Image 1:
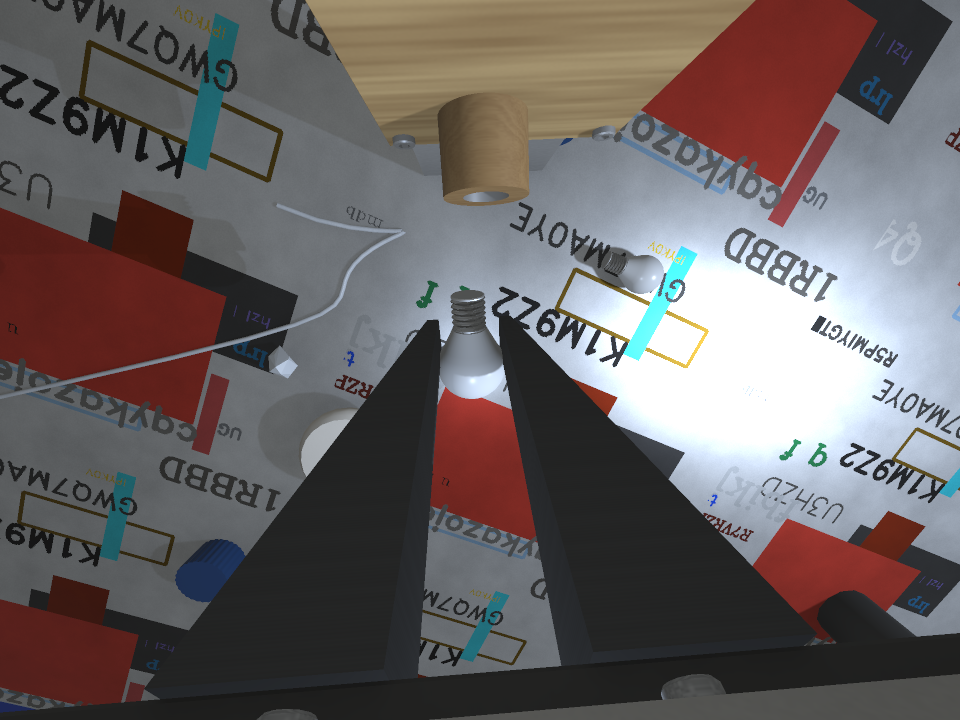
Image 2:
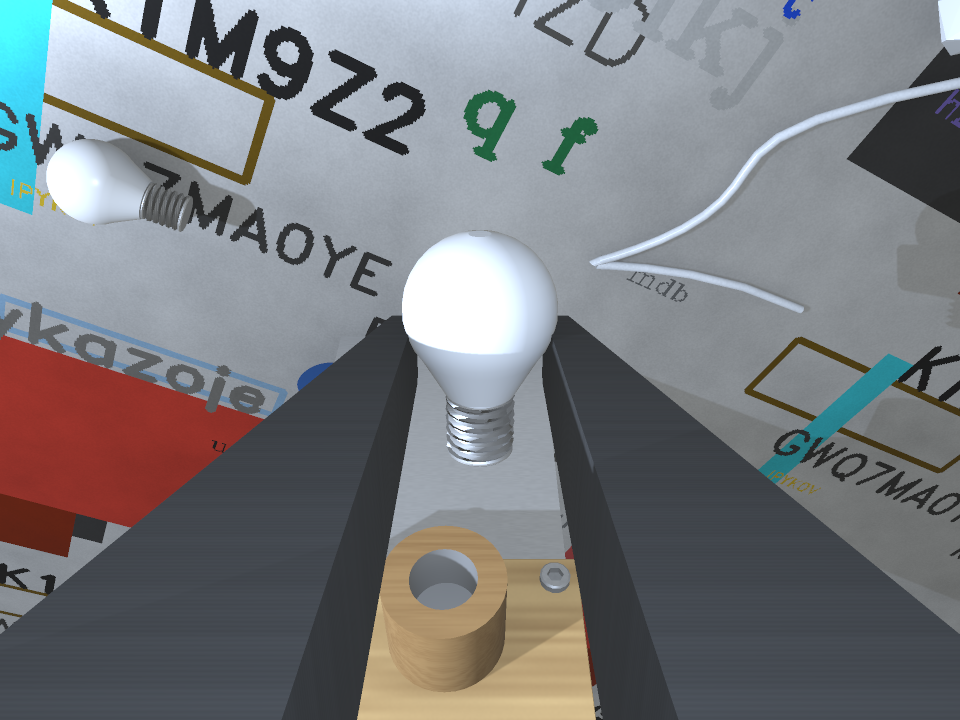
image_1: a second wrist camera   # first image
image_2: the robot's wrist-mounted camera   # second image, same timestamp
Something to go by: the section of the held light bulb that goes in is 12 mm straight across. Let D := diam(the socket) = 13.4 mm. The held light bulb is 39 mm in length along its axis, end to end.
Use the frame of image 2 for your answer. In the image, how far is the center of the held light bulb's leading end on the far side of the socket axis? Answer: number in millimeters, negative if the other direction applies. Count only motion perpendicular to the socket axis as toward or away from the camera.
7.7

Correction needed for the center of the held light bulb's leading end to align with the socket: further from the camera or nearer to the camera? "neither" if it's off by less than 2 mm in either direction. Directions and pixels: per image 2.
nearer

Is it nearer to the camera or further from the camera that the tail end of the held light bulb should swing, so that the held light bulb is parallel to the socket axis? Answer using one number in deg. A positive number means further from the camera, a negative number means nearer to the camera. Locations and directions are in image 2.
-13

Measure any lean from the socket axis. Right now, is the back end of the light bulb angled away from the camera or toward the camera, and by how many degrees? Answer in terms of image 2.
Away from the camera, 13 degrees

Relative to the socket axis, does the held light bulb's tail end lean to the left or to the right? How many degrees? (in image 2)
right, 1°

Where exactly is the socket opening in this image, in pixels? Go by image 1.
[486, 197]

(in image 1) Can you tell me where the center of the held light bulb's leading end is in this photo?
[467, 294]

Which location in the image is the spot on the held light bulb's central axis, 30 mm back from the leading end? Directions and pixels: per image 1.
[472, 372]

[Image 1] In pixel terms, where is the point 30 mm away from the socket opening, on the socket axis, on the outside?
[490, 300]

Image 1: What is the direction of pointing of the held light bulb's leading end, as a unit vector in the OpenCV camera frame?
[-0.04, -0.89, -0.46]

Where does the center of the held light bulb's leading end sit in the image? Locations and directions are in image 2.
[480, 448]

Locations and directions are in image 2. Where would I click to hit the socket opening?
[443, 578]

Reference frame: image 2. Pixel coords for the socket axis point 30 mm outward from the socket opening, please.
[437, 475]

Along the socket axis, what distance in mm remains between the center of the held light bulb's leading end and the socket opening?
28.0 mm

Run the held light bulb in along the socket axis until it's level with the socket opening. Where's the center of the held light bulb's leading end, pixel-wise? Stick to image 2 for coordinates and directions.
[480, 543]

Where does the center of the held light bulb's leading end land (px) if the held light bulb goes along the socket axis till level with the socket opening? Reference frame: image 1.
[462, 204]

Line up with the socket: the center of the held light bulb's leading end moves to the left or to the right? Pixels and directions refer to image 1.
right
